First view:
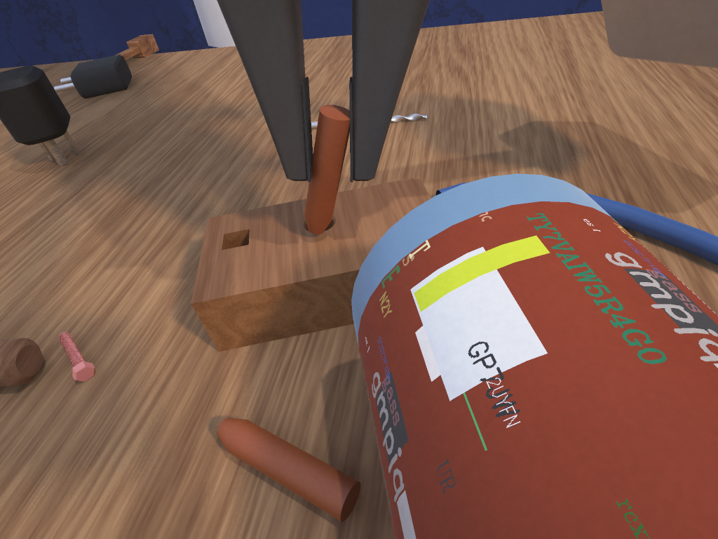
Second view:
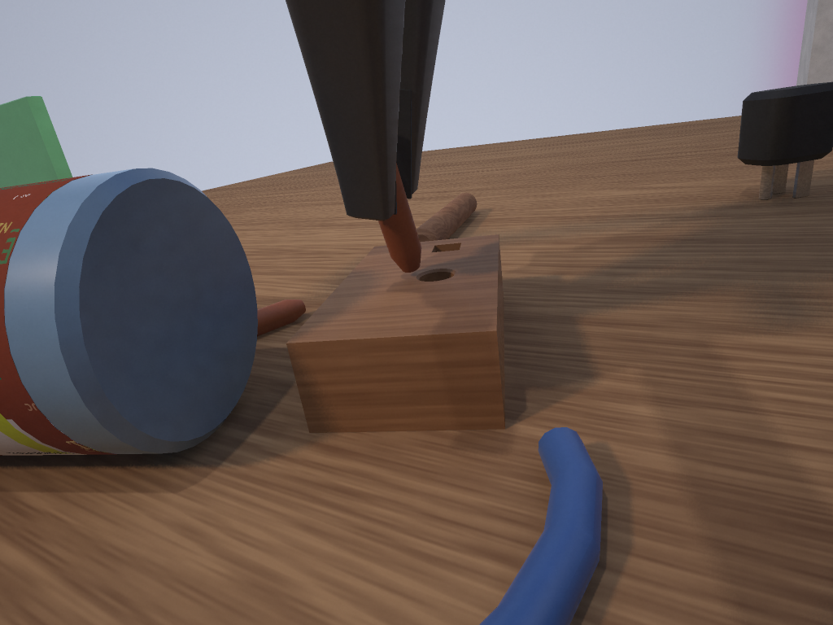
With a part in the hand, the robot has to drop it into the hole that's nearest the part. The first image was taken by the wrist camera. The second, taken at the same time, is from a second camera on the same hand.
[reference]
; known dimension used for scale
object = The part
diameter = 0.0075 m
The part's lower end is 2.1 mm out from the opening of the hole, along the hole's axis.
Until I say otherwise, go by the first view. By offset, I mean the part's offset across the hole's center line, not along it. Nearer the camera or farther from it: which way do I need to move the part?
Farther from it.
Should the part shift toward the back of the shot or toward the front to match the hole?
Toward the back
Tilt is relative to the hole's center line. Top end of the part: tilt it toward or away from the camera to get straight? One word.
away
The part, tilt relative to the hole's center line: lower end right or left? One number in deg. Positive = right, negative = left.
-18
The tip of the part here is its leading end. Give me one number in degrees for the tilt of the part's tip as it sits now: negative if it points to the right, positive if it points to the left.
+18°
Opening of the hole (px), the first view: (319, 222)
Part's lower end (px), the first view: (316, 229)
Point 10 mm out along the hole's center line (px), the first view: (312, 193)
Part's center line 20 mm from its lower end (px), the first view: (327, 165)
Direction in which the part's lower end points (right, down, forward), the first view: [-0.20, 0.71, 0.68]
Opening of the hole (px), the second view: (436, 274)
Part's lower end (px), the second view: (411, 267)
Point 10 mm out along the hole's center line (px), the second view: (430, 232)
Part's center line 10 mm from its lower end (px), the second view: (399, 231)
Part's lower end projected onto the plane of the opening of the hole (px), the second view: (412, 275)
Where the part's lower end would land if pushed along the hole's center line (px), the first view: (317, 235)
